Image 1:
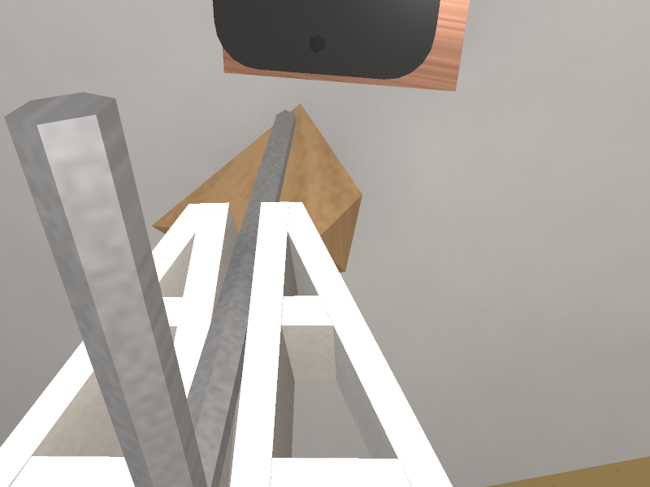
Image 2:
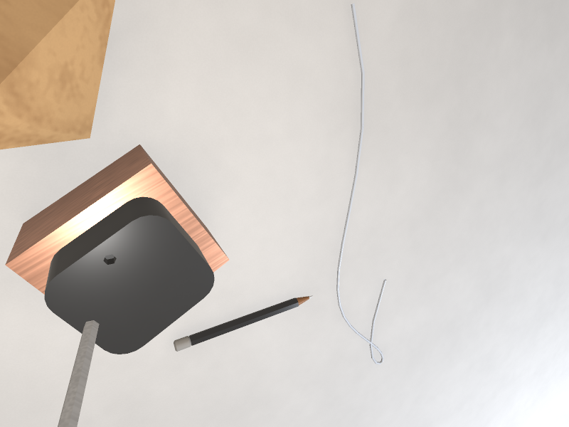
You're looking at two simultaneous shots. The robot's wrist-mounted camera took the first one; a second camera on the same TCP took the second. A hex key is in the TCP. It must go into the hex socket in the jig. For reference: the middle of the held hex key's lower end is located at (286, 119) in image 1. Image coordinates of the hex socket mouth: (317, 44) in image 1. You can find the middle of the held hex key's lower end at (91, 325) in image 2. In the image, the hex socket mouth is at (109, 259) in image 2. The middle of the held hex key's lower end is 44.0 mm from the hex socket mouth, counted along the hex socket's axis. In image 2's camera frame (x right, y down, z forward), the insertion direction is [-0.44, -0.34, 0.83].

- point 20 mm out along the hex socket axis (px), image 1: (297, 61)
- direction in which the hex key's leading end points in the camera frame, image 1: [0.03, -0.53, 0.85]
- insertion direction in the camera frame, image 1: [0.21, -0.50, 0.84]
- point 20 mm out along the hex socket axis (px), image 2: (112, 285)
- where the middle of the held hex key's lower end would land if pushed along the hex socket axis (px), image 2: (91, 256)
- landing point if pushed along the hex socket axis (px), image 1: (331, 66)
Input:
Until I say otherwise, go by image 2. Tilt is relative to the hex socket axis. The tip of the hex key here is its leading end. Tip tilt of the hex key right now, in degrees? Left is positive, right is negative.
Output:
-9°
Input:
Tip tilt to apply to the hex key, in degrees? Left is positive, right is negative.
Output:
+9°
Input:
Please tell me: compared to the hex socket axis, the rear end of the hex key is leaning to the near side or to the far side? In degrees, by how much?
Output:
far side, 5°
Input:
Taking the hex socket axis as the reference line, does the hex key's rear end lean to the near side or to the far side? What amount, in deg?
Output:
far side, 5°
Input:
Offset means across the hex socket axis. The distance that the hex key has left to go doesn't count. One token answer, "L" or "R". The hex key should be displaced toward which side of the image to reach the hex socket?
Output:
R
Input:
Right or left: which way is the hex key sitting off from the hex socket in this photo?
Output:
left
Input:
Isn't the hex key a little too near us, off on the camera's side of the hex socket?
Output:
Yes
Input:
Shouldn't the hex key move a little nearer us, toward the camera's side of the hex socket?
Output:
No
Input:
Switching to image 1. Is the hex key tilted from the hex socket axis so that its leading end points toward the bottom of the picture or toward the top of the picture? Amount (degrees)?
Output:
up, 1°
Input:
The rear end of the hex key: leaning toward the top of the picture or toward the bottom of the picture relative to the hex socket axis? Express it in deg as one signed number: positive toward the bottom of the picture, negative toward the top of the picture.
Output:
1
